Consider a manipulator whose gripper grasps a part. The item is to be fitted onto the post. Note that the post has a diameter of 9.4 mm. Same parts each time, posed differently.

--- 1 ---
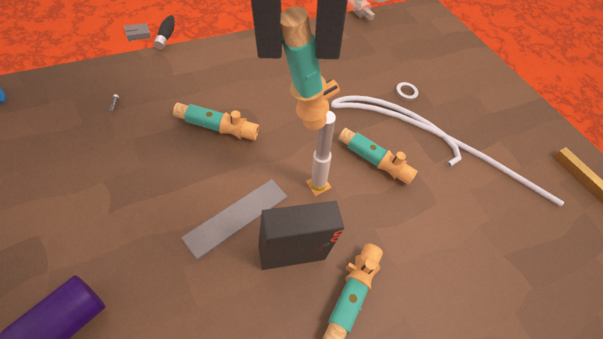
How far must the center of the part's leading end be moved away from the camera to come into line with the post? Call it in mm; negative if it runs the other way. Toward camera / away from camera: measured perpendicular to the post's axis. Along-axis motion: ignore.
+4

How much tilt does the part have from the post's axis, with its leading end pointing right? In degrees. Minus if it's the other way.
+10
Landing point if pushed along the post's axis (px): (315, 121)

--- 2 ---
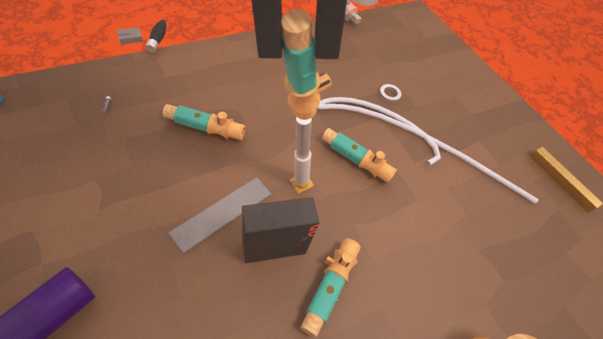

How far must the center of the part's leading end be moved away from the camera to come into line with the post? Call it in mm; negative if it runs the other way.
+3

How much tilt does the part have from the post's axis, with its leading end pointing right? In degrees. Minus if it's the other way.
+4
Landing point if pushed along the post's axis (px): (304, 121)

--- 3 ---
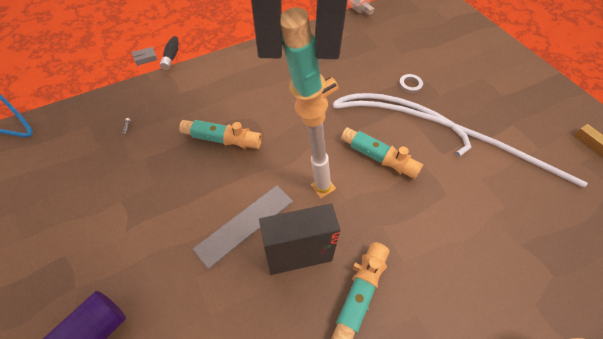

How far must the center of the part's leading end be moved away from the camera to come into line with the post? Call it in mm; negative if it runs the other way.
0

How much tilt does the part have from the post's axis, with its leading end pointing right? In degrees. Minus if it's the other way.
+2
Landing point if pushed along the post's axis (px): (314, 122)

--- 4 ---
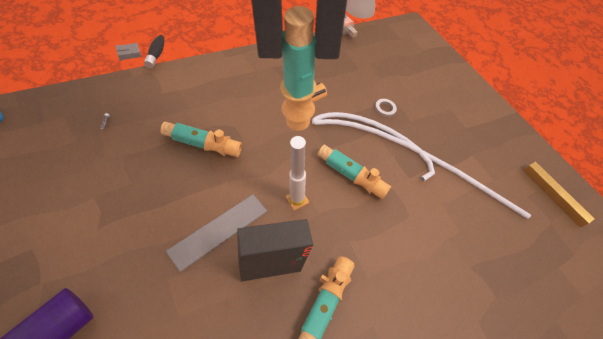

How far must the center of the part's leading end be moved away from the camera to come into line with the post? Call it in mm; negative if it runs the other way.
0

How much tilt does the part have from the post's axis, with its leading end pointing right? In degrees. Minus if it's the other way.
0
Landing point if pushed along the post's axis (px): (297, 142)

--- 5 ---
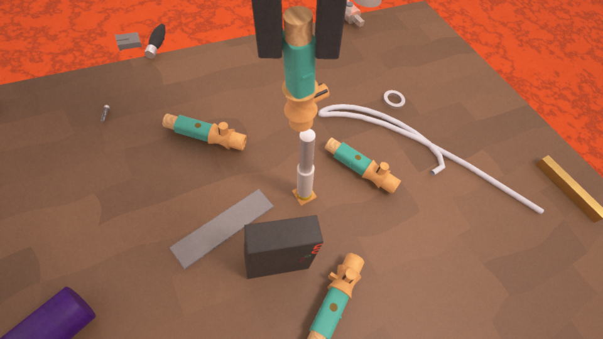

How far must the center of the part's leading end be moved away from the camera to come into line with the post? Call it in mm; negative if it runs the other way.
-1

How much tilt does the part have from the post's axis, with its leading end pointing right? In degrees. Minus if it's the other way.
+2
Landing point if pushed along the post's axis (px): (300, 133)

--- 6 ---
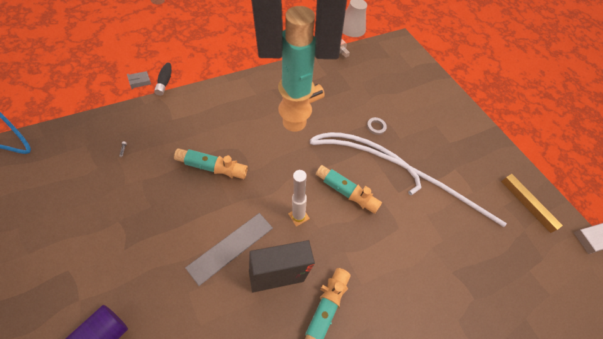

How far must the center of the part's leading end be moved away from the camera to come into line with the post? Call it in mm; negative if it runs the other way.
-3

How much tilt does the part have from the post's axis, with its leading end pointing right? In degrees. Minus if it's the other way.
-2
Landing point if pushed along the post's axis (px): (294, 171)

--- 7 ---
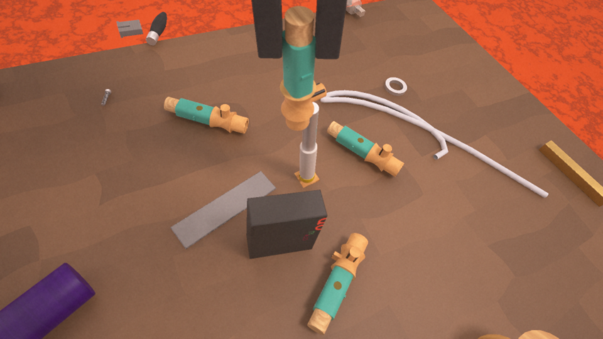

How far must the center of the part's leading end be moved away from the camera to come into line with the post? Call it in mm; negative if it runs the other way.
+12

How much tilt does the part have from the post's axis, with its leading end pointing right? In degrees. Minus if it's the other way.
0
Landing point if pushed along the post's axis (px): (297, 123)
